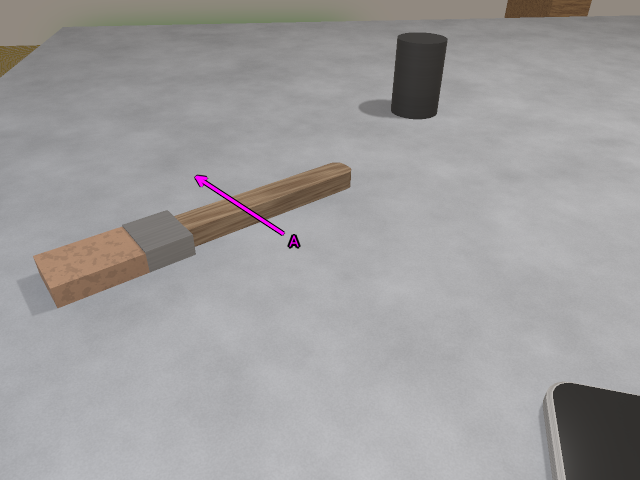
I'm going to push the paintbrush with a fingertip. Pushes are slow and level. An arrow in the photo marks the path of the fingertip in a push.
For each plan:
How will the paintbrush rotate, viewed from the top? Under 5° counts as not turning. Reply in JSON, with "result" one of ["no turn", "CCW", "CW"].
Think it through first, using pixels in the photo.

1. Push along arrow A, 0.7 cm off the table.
Center of mass: (200, 225)
Path: (282, 233) to (196, 177)
Looking along the push, its line passes 2.9 cm right of the center of mass.
Pushing on the right turns it counterclockwise.
Answer: {"result": "CCW"}
